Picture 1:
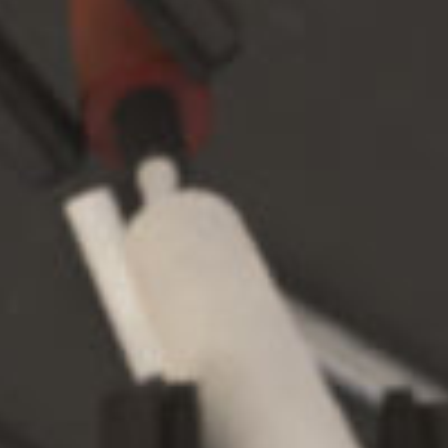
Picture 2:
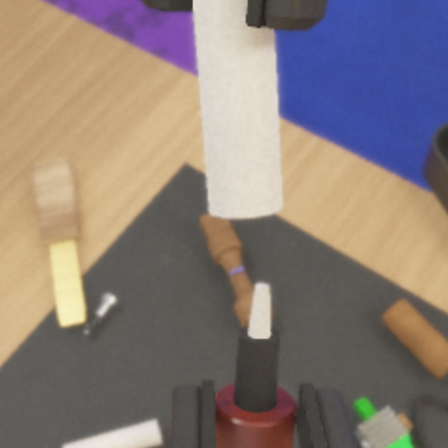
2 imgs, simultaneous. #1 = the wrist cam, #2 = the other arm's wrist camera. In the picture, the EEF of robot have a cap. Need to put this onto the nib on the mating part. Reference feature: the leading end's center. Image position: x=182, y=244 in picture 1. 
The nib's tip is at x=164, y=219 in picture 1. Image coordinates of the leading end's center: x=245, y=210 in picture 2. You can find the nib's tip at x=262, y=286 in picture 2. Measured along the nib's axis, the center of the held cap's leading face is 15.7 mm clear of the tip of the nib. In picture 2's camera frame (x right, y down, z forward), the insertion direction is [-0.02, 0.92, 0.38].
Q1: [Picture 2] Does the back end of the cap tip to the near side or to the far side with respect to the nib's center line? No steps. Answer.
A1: Far side

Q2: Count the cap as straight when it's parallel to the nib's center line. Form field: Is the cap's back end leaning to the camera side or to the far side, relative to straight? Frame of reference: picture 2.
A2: The back end leans 4° to the far side.

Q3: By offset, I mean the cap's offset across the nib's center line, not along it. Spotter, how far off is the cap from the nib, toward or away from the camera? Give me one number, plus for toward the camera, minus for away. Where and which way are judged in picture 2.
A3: +5.4 mm

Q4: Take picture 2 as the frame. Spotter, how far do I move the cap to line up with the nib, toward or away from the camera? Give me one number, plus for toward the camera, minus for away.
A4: -5.4 mm

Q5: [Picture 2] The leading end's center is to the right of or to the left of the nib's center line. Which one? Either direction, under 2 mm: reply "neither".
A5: Left

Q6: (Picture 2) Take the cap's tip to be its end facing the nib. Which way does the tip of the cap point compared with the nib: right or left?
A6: Right

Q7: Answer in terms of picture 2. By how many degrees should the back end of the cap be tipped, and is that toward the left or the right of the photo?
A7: 7°, toward the right.
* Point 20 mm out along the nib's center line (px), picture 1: x=182, y=324
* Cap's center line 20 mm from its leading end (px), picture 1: x=235, y=362
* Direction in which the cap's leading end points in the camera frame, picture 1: [-0.18, -0.45, 0.87]
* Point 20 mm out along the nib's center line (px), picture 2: x=269, y=178
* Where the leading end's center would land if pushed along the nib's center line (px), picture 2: x=241, y=296
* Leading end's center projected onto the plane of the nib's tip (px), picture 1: x=167, y=166

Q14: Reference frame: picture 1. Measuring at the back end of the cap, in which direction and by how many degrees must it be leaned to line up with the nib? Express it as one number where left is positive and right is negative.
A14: +8°

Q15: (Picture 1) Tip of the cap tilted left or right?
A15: Left
